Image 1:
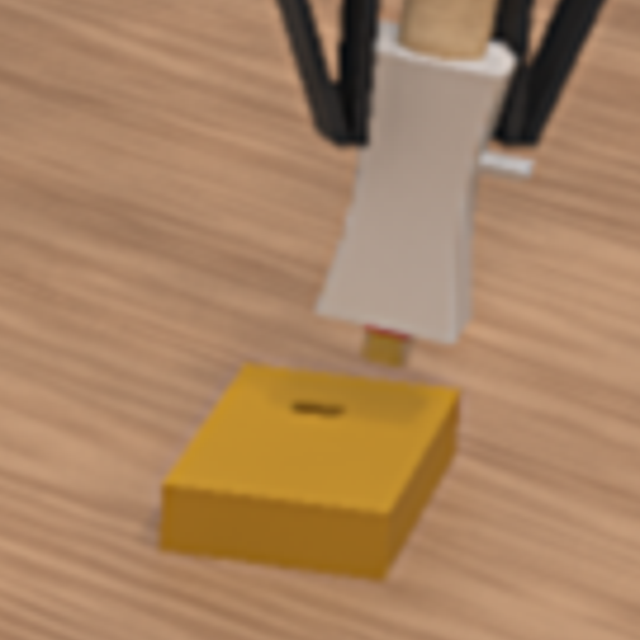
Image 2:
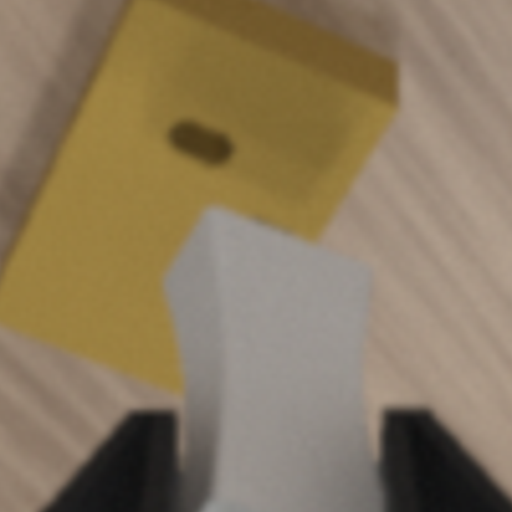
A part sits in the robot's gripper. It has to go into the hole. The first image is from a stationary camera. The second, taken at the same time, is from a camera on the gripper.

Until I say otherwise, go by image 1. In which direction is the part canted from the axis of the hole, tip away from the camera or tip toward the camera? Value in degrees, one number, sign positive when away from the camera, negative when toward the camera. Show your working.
Tip at (385, 359)
30 mm back along its center line: (432, 98)
If it were straight, that would be at (403, 92)
The difference has a component of 3.9 px toward the camera
At about 3.01 px/mm, that's 3.9 / 3.01 = 1.3 mm
Its rear end leans asin(1.3 / 30) = 2° that way, so its tip points away from the camera
Final answer: 2
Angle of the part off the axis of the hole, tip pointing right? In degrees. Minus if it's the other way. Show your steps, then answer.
Tip at (385, 359)
30 mm back along its center line: (432, 98)
If it were straight, that would be at (403, 92)
The difference has a component of 28.9 px right
At about 9.96 px/mm, that's 28.9 / 9.96 = 2.9 mm
Its rear end leans asin(2.9 / 30) = 6° that way, so its tip points left
Final answer: -6
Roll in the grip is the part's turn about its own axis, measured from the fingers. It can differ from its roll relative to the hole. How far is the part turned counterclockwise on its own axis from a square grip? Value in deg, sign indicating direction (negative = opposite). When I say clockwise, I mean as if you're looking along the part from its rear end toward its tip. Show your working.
Across its tip, its midline runs from (361, 354) to (409, 365)
Square in the fingers, that would run from (361, 358) to (409, 360)
So it's rolled about 28° clockwise
Final answer: -28
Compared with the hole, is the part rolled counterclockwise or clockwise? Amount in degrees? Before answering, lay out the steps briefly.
Across its tip, its midline runs from (361, 354) to (409, 365)
Matched to the hole, that would run from (361, 354) to (409, 364)
So it's rolled about 2° clockwise
Final answer: clockwise, 2°
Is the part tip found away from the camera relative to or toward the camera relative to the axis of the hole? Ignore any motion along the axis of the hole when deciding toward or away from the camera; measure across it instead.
toward
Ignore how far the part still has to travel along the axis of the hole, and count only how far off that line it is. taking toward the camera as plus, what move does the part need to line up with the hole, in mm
-2.6 mm
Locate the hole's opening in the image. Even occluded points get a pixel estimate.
(316, 408)
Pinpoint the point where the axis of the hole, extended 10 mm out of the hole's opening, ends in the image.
(322, 321)
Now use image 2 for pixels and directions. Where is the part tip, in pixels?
(266, 235)
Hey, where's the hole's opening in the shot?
(200, 144)
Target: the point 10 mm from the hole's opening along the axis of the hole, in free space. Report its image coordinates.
(190, 211)
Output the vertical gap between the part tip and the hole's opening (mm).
7.0 mm
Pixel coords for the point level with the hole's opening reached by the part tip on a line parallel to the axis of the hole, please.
(270, 188)
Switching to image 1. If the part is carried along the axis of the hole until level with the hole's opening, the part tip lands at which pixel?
(381, 420)
